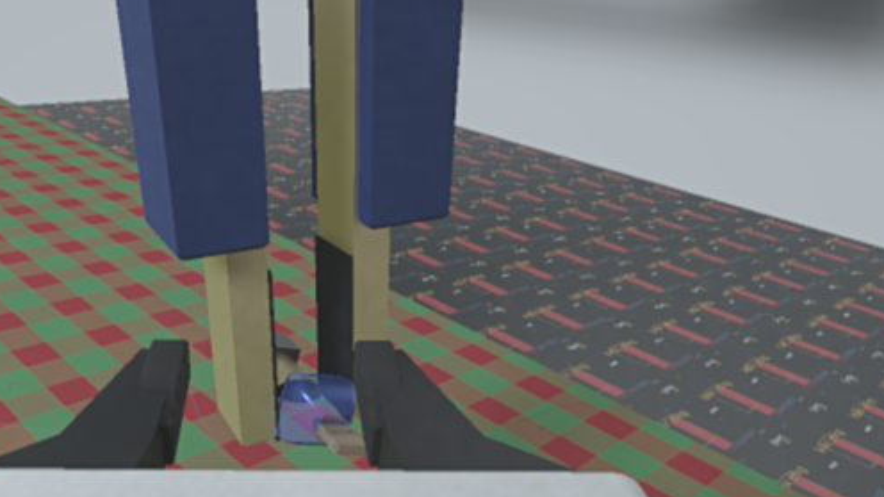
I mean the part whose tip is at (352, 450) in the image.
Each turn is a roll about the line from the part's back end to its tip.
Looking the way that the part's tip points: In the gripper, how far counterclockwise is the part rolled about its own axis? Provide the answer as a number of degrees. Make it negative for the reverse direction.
+18
